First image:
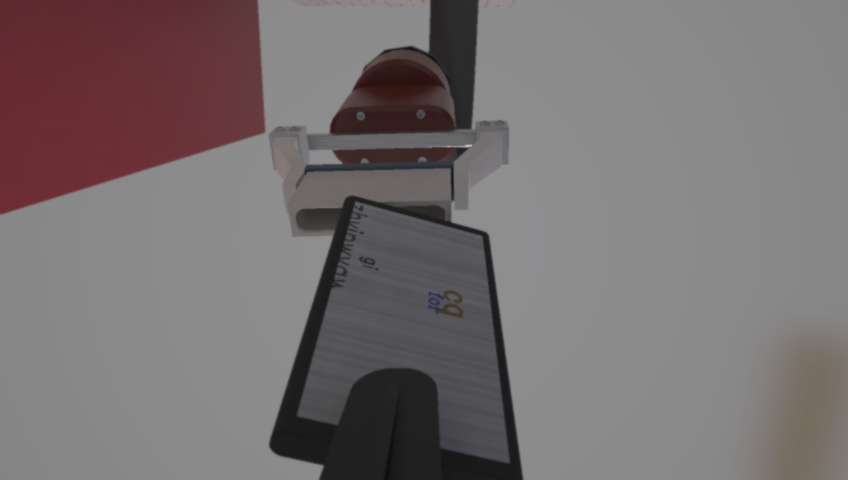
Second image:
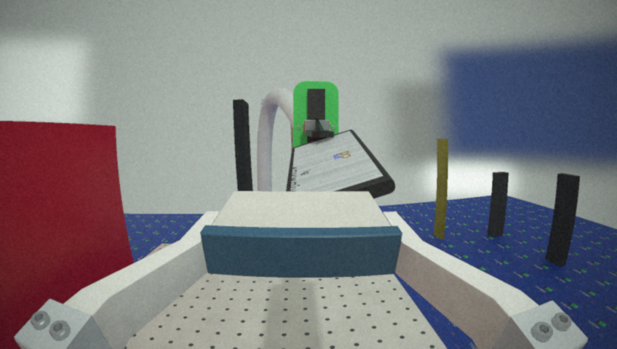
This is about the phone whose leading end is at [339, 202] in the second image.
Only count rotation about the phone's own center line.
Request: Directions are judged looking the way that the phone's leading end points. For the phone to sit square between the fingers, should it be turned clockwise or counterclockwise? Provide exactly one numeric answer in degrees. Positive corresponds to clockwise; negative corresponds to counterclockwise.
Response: -18.7
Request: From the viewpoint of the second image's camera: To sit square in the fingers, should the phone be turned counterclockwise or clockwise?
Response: Clockwise
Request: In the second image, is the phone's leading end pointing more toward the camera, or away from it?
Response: Toward
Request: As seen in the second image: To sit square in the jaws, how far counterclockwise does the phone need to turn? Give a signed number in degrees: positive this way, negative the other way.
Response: -18.7
